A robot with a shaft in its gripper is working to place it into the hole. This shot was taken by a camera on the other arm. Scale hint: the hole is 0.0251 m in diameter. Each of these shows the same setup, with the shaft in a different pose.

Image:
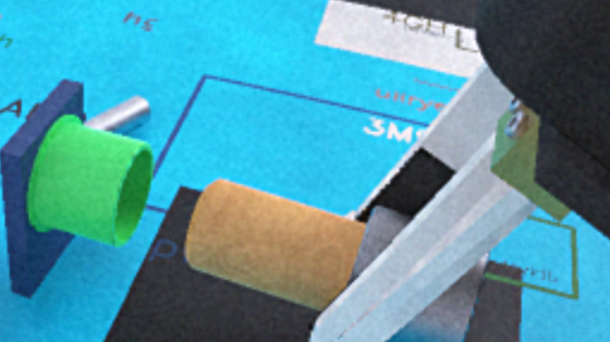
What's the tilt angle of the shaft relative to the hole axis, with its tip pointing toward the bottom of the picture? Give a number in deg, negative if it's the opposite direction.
-1

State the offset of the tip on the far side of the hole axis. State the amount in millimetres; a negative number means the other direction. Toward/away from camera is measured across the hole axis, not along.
+1.2

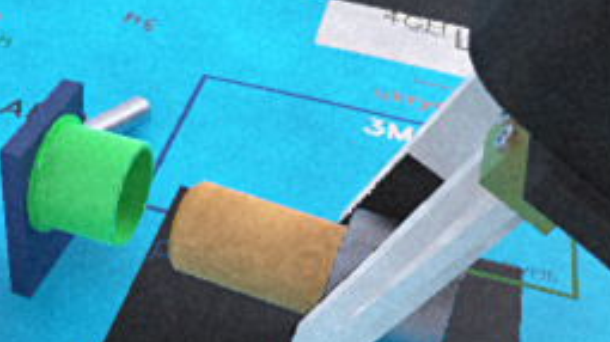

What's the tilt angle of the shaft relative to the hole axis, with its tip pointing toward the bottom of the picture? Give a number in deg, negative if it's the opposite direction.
-2

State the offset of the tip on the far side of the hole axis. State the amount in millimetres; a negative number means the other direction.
+2.5
